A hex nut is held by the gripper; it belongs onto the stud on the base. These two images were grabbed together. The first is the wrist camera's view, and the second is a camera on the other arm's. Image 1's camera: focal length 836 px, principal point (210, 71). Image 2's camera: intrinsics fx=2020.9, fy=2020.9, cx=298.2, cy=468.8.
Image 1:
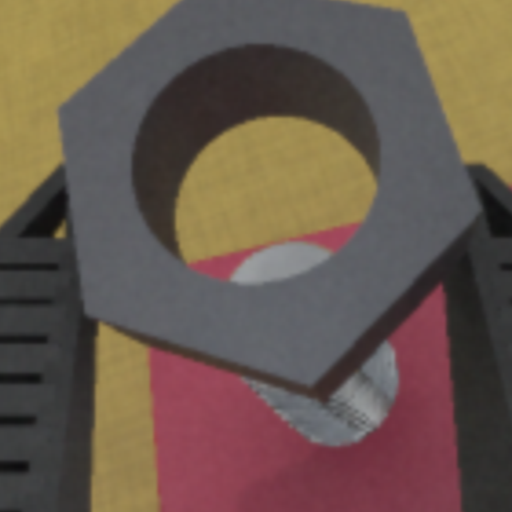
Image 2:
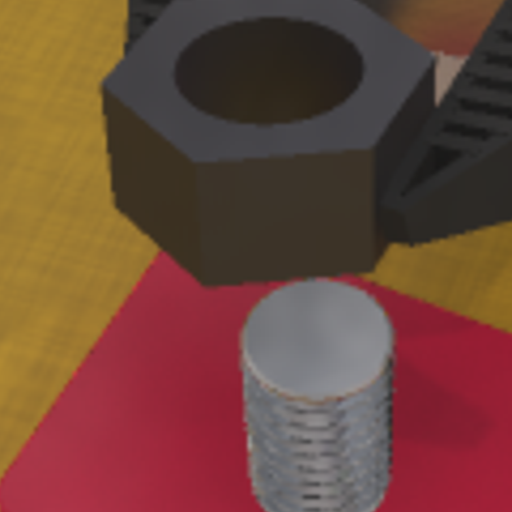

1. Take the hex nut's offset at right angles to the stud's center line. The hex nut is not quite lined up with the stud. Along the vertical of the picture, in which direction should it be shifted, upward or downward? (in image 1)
Downward
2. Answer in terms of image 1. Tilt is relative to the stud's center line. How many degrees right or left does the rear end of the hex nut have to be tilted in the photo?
6° left.
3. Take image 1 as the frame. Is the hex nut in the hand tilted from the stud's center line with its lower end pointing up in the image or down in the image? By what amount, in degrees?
9° up
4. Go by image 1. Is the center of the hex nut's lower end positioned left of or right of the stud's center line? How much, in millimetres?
4.4 mm right
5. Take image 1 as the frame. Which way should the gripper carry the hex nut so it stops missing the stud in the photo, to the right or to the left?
It should carry it to the left.
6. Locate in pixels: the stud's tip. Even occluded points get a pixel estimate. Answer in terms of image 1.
(289, 312)
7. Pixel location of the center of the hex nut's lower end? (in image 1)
(276, 212)
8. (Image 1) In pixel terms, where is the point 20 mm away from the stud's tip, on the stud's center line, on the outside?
(247, 251)
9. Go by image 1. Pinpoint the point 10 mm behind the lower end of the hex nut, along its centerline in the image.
(263, 181)
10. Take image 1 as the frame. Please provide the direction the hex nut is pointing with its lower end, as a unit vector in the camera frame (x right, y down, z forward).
[0.19, 0.43, 0.88]
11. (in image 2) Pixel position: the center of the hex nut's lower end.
(274, 194)
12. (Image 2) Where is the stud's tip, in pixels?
(317, 335)
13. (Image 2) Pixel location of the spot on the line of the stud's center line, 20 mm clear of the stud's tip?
(314, 230)
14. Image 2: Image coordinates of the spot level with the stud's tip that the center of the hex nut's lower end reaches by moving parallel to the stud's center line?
(280, 329)
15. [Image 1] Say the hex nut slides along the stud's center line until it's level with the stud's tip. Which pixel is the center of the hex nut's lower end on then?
(323, 296)
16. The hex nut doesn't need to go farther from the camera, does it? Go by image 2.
No, it doesn't.
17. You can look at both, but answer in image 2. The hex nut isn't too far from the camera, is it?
Yes, it is.
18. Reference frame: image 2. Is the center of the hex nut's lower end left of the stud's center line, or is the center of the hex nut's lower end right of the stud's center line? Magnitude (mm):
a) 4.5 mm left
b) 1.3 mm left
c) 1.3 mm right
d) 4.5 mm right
a
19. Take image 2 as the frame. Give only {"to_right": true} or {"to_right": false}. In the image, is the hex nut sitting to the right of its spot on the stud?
{"to_right": false}
